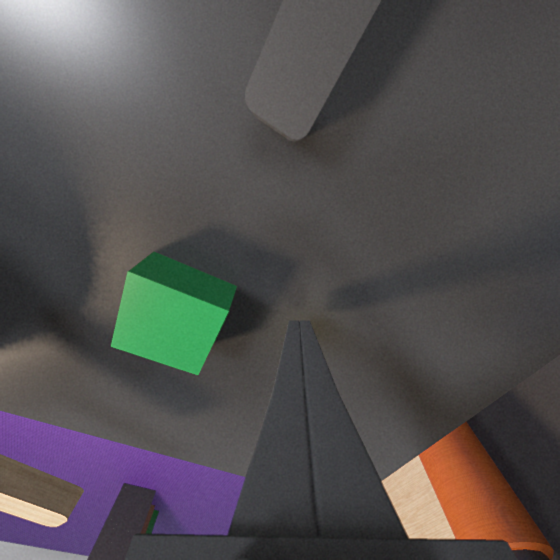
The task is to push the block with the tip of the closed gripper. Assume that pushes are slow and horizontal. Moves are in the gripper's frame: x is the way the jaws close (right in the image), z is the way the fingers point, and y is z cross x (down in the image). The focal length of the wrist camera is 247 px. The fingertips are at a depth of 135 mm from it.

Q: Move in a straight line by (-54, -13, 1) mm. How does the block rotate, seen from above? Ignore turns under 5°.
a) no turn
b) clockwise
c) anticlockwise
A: c
